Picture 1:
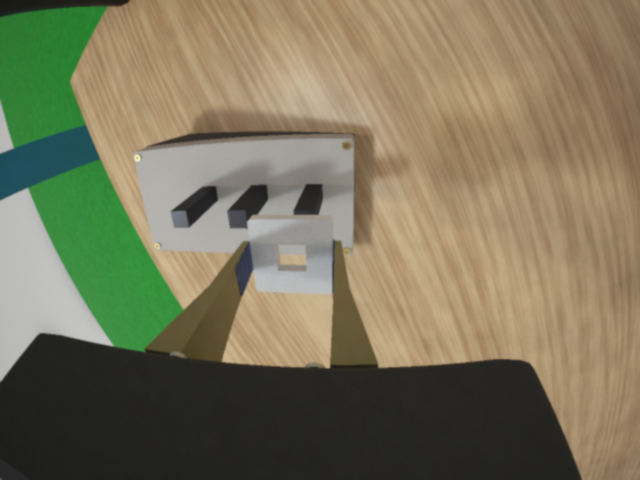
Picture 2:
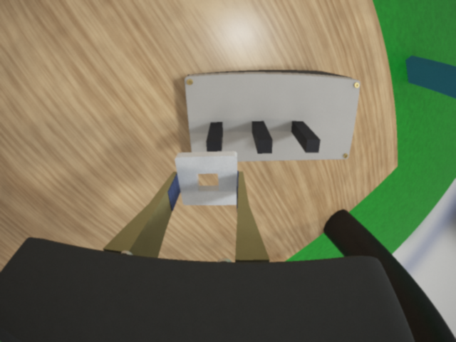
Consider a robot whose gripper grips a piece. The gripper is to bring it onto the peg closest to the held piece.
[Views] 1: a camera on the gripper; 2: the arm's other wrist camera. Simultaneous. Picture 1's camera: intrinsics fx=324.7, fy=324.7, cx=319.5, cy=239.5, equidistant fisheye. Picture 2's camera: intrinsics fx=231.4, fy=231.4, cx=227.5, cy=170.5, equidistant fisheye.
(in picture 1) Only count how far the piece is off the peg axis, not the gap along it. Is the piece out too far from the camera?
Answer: No
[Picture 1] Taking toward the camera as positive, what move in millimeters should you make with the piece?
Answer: -2.4 mm
